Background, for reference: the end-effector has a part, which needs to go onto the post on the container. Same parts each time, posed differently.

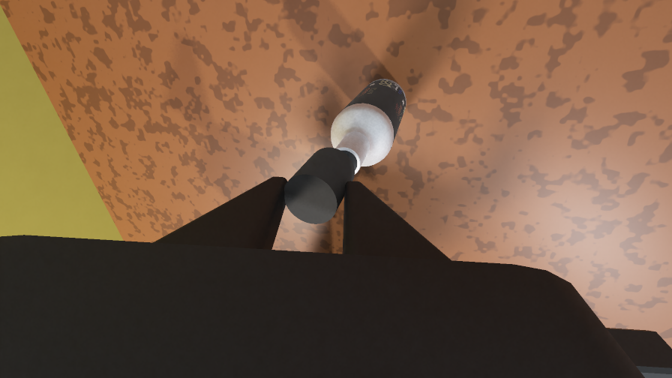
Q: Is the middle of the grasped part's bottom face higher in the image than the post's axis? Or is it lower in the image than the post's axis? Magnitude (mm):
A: higher, 1.6 mm
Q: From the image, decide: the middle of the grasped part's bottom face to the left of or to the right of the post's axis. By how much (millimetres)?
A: left, 1.6 mm
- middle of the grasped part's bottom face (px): (331, 169)
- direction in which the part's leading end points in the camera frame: [0.29, -0.47, 0.84]

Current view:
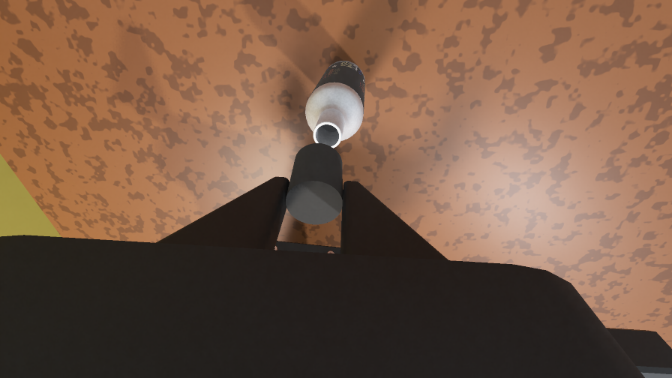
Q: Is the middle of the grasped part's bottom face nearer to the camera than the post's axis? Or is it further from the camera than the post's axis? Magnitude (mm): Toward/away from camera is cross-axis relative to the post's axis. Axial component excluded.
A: nearer, 0.1 mm
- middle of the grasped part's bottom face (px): (318, 163)
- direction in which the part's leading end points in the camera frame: [0.01, -0.61, 0.79]

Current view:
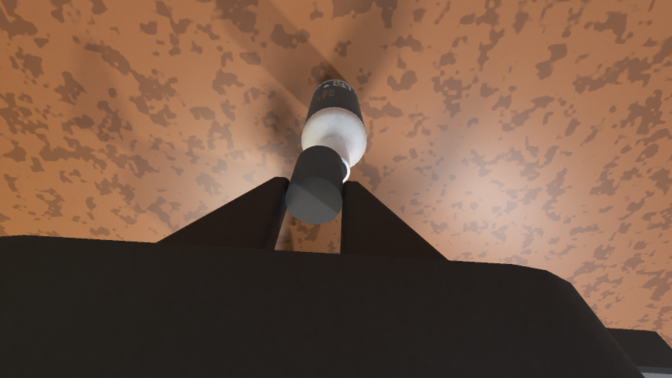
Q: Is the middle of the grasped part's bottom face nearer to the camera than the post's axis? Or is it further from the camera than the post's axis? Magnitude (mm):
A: nearer, 2.5 mm
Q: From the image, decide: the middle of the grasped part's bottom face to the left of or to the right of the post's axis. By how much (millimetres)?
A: left, 4.3 mm
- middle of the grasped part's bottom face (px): (320, 166)
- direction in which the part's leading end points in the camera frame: [0.04, -0.53, 0.85]

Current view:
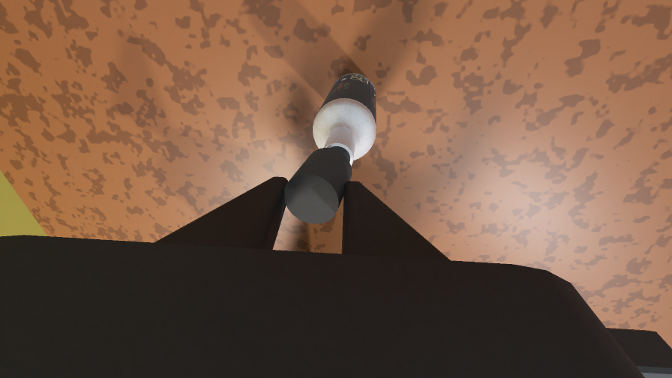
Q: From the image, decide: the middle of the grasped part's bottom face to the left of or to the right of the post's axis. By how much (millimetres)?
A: left, 1.6 mm
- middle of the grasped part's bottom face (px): (328, 169)
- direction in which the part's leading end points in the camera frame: [0.22, -0.46, 0.86]

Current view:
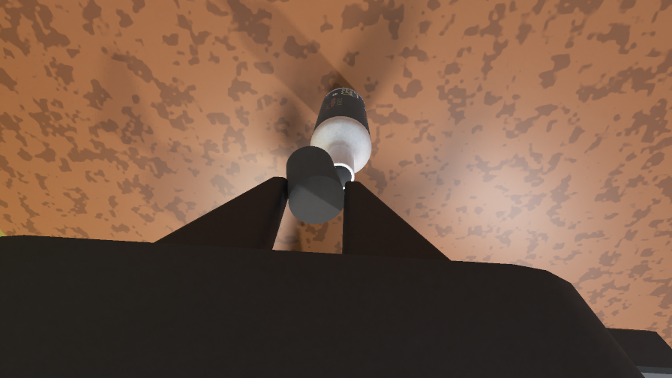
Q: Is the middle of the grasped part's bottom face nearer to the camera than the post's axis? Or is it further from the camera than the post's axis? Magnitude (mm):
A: nearer, 6.4 mm
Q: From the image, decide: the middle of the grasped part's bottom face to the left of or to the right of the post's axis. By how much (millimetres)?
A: left, 9.9 mm
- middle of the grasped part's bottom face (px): (309, 167)
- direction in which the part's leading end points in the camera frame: [-0.18, -0.51, 0.84]

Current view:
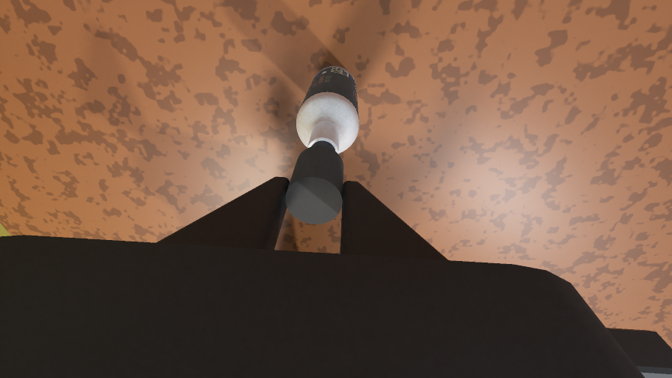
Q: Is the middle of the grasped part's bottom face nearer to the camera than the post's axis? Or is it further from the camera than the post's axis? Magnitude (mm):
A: 0.0 mm
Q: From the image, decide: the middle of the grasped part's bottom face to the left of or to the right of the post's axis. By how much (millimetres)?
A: 0.0 mm
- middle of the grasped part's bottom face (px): (320, 166)
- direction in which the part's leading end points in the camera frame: [0.04, -0.53, 0.85]

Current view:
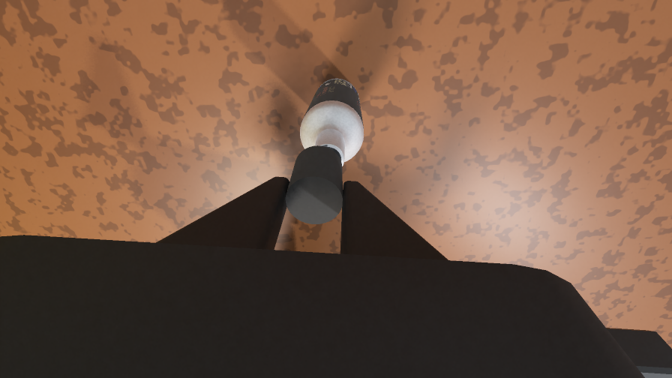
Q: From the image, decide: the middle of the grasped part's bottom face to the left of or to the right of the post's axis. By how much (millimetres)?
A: left, 2.5 mm
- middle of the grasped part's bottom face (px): (318, 167)
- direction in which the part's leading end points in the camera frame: [0.01, -0.52, 0.85]

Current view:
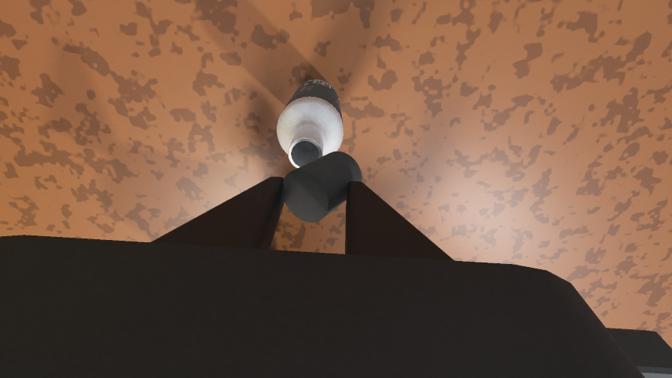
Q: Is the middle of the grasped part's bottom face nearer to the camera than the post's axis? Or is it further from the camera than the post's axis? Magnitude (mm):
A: further, 4.2 mm
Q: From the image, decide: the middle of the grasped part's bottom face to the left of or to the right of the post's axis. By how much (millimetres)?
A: right, 11.3 mm
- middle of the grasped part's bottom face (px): (340, 174)
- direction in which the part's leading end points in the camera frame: [0.50, -0.34, 0.79]
